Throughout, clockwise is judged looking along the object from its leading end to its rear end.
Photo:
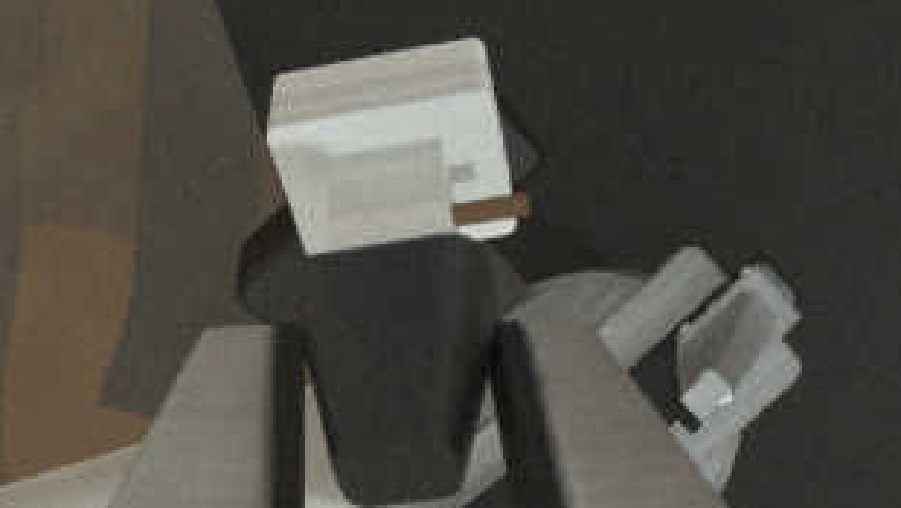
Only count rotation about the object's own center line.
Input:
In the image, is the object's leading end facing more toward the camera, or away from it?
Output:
away
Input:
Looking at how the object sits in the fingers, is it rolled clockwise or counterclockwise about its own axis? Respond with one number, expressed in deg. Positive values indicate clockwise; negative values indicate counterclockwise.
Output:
15
